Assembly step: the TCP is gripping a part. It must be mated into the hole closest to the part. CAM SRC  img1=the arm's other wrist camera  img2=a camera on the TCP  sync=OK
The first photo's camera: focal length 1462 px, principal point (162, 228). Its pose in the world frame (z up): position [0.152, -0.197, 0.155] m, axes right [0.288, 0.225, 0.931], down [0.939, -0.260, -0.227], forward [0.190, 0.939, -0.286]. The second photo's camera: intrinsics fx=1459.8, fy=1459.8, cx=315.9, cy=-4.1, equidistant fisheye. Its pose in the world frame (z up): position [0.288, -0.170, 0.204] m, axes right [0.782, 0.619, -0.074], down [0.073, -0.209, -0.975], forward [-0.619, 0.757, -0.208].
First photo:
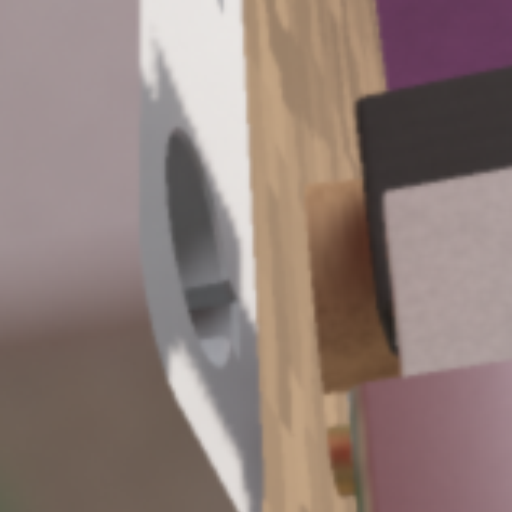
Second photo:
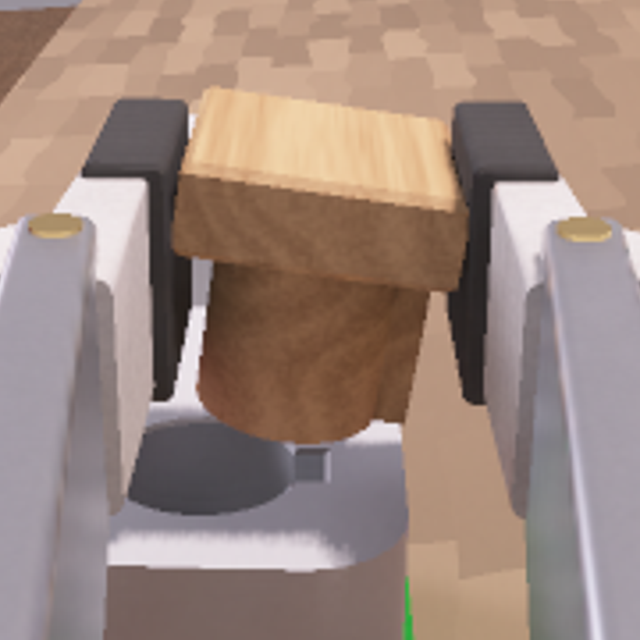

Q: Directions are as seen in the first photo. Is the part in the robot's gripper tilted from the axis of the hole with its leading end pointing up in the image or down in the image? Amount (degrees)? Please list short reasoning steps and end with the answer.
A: Leading end at (314, 288)
10 mm back along its center line: (417, 279)
If it were straight, that would be at (415, 271)
The difference has a component of 9.1 px down in the image
At about 10.4 px/mm, that's 9.1 / 10.4 = 0.9 mm
Its tail end leans asin(0.9 / 10) = 5° that way, so its leading end points up in the image
Final answer: Up, 5°
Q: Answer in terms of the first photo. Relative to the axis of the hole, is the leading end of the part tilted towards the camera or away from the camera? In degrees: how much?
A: Towards, 6°
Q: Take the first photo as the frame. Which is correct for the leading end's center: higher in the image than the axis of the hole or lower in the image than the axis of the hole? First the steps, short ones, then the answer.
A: Leading end at (314, 288), hole at (200, 246)
Gap along the axis ≈ 8.9 mm
Pushed straight in, it lands at (226, 304)
Its miss has a component of 61.1 px down in the image
Scale that way ≈ 10.38 px/mm
Offset = 61.1 / 10.38 = 5.9 mm
Final answer: Lower
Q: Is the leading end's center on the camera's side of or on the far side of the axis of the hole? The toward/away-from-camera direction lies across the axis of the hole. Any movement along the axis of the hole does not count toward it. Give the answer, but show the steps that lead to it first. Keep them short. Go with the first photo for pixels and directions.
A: The first photo: leading end at (314, 288), hole at (200, 246)
The second photo: leading end at (285, 398), hole at (202, 463)
Let g be the gap along the axis, d the offset away from the first photo's camera, and s the offset downward in the first photo
s ≈ 5.9 mm
In the first photo it looks 10.2 mm out along the axis: 0.98 g + 0.2 d = 10.2
In the second photo it looks 9.6 mm across the axis (right is positive): 0.85 d + 0.53 s = 9.6
Solving: g = 8.9 mm, d = 7.6 mm
Final answer: Far side
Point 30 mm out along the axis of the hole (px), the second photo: (196, 224)
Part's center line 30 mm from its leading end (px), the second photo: (325, 150)
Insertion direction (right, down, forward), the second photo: [-0.01, 0.98, 0.21]
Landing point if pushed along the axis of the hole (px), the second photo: (285, 465)
